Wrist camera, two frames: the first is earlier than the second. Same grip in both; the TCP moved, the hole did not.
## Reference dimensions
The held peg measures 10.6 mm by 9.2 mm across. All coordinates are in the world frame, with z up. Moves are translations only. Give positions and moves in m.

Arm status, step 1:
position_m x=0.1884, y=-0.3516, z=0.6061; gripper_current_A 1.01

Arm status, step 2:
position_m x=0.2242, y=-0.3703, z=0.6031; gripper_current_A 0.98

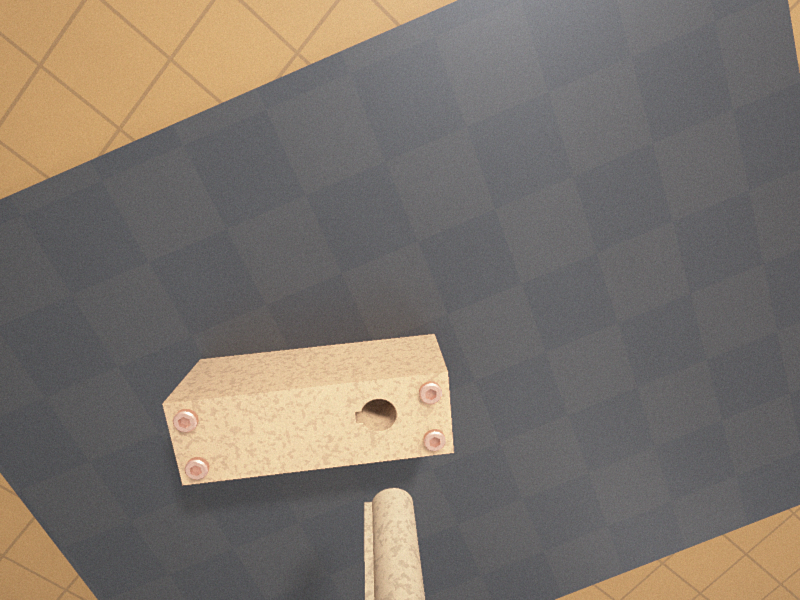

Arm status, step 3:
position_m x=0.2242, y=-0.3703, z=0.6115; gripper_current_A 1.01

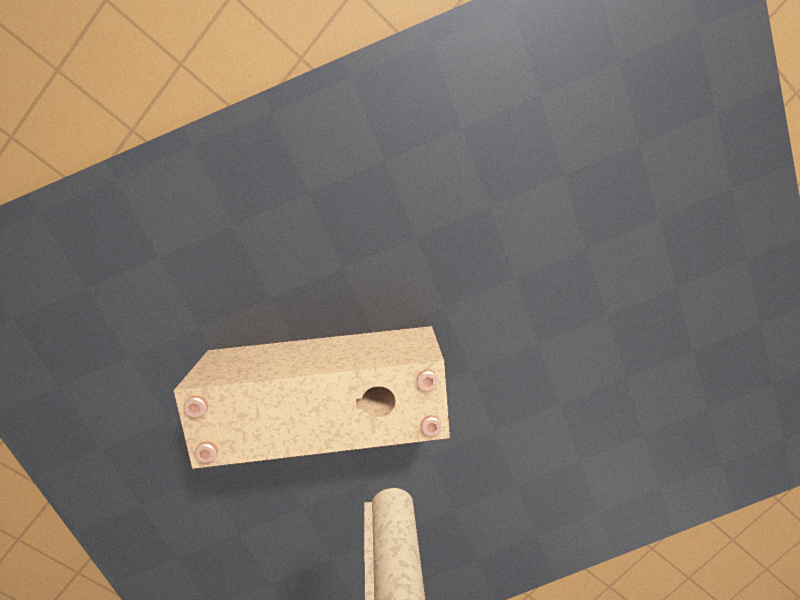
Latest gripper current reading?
1.01 A
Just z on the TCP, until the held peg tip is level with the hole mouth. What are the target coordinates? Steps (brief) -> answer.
Now at x=0.2242, y=-0.3703, z=0.6115
Move by x=0.0000, y=0.0000, z=-0.0450
x: 0.2242 + 0.0000 = 0.2242
y: -0.3703 + 0.0000 = -0.3703
z: 0.6115 - 0.0450 = 0.5665
Answer: x=0.2242, y=-0.3703, z=0.5665
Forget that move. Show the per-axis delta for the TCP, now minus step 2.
x=0.0000, y=0.0000, z=0.0084
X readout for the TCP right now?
0.2242 m
